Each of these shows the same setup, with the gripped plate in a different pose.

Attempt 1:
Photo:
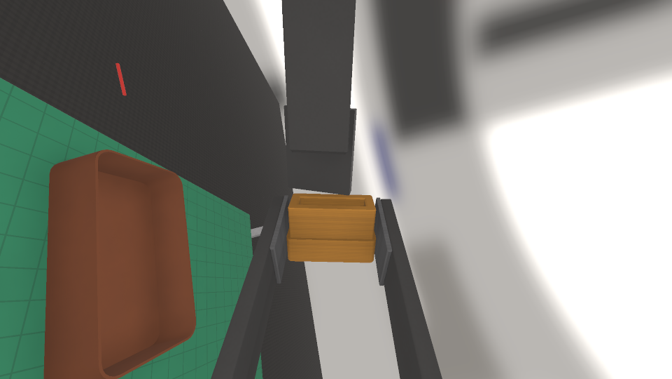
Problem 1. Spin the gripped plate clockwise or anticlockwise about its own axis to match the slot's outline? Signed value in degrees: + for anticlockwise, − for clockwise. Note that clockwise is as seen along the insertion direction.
13

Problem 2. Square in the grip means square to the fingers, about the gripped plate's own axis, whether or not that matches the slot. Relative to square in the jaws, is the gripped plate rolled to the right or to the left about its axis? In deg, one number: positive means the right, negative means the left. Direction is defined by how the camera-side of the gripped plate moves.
-9

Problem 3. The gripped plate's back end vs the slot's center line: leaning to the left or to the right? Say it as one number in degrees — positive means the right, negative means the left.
0

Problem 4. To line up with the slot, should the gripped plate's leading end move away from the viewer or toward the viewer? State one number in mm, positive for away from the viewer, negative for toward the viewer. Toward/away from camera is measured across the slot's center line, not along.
-1.1

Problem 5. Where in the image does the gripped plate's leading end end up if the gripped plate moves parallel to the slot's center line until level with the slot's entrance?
(319, 199)

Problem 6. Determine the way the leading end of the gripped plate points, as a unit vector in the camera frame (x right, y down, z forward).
[-0.04, 0.90, 0.42]

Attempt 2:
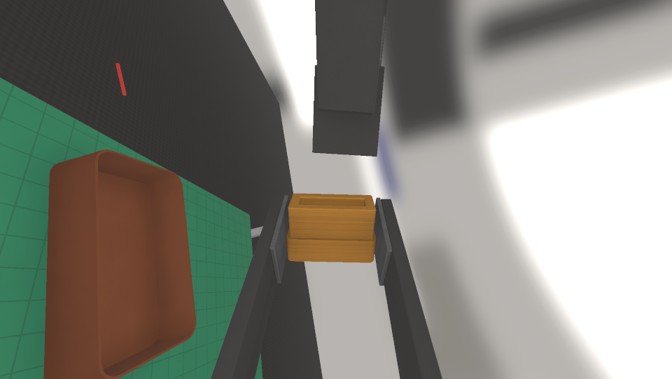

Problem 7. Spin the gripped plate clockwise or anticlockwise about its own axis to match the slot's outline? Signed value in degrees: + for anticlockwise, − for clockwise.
7

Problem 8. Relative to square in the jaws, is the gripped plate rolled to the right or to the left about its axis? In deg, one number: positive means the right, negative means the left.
5

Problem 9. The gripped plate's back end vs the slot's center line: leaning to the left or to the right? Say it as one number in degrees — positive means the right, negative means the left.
1

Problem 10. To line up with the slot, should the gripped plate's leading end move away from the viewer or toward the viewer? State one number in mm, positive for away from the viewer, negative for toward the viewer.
-5.9

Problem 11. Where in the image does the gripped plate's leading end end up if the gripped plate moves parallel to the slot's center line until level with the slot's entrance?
(342, 195)

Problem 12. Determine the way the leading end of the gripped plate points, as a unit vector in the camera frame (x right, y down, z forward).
[-0.05, 0.97, 0.22]

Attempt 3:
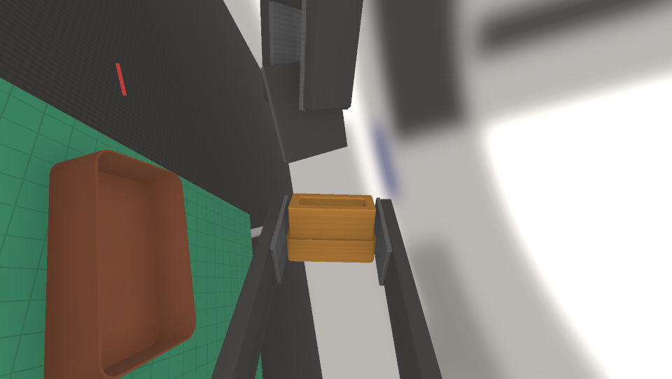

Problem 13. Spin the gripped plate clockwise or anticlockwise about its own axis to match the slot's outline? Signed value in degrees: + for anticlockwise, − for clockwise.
-28

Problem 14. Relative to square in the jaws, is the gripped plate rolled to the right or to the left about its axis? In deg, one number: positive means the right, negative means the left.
-23

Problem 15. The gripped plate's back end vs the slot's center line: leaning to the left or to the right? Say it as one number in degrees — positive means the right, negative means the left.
-10

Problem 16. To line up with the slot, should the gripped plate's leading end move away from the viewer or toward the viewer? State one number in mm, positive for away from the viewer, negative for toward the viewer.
-3.3

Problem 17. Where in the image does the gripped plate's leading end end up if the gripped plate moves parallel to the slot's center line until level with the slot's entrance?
(316, 197)

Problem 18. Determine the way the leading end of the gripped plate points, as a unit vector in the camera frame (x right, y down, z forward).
[0.15, 0.90, 0.41]

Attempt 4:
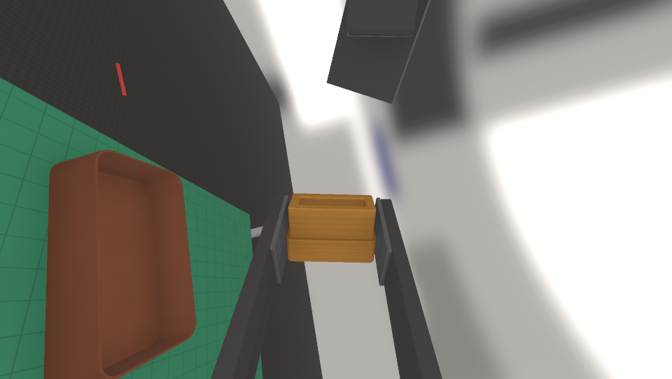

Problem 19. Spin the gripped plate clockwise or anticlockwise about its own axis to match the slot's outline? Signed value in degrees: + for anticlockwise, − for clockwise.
21

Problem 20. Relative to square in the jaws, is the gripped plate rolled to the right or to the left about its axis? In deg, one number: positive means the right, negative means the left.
-14

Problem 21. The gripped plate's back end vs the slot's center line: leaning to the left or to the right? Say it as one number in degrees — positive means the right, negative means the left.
14

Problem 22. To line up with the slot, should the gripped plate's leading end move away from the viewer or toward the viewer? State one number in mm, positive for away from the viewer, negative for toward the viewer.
-7.6

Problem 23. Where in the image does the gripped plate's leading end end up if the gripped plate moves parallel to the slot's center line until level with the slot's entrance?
(353, 195)

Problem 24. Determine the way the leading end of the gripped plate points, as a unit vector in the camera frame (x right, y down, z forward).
[-0.27, 0.87, 0.41]

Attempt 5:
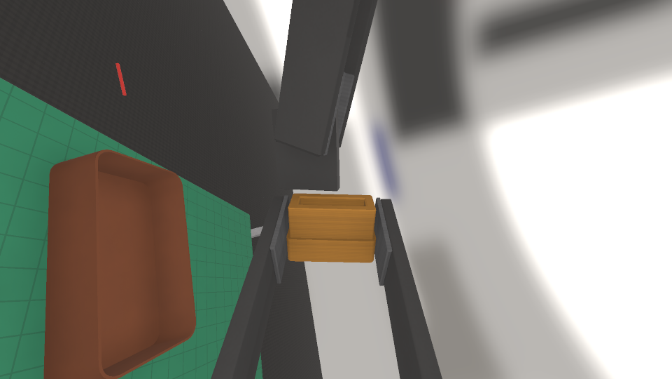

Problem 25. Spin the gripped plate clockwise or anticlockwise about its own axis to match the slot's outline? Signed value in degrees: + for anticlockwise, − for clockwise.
13

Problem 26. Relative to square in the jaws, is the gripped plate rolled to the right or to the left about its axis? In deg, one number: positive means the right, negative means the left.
10

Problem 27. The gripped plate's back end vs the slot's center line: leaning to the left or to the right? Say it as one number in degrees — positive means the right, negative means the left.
-3

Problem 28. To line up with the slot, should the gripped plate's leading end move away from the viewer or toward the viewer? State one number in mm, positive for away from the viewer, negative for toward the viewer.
-5.5

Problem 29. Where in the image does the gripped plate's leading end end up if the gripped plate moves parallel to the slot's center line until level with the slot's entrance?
(309, 195)

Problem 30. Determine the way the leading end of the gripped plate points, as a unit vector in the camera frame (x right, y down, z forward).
[0.02, 0.95, 0.30]

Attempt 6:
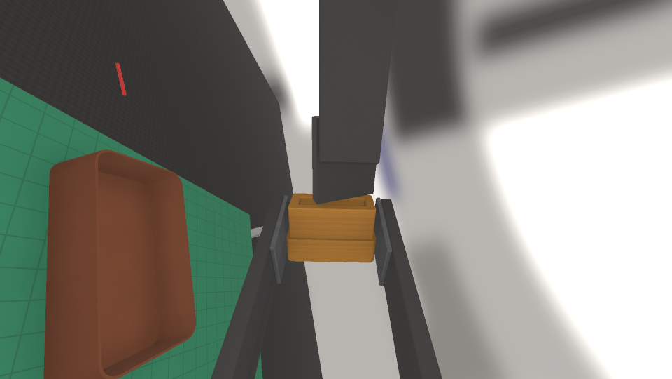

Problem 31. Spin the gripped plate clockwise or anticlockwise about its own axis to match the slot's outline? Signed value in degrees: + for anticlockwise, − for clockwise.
-25

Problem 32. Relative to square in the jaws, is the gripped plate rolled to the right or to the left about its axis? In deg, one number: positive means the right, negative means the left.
25

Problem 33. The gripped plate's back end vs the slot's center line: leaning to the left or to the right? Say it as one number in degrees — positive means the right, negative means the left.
0

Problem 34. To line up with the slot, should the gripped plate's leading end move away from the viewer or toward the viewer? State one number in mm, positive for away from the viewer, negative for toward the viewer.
0.1

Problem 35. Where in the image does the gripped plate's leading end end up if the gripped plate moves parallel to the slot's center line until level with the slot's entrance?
(343, 201)

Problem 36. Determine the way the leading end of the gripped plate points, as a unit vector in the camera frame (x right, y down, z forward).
[-0.03, 0.91, 0.42]

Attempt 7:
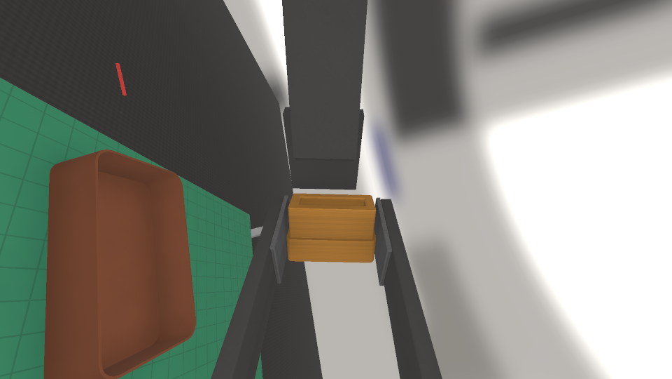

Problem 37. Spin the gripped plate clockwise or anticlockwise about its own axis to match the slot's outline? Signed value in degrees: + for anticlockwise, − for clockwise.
0

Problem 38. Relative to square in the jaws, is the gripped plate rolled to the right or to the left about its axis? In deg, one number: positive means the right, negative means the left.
0

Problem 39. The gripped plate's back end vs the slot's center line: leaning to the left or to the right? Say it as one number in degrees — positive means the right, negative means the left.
0

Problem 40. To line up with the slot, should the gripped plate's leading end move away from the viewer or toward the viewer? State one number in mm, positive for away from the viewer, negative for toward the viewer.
-1.6

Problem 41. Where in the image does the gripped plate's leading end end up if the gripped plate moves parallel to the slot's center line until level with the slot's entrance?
(324, 199)

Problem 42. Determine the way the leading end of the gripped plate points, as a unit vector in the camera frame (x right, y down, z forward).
[-0.03, 0.73, 0.69]

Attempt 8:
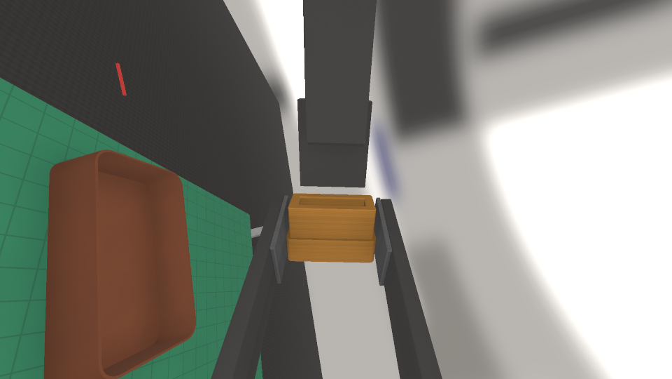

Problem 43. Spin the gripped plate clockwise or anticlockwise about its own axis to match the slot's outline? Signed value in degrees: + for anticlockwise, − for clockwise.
0

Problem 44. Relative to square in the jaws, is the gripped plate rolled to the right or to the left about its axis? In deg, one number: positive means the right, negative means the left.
0

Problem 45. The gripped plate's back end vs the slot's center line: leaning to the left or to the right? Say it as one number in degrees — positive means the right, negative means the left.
0

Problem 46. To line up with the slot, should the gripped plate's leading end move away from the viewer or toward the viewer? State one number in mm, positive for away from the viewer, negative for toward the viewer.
0.0

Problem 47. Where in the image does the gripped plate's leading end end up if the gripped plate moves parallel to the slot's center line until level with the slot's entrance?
(332, 201)

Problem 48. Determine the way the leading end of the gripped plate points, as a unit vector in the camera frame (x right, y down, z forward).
[-0.03, 0.91, 0.42]
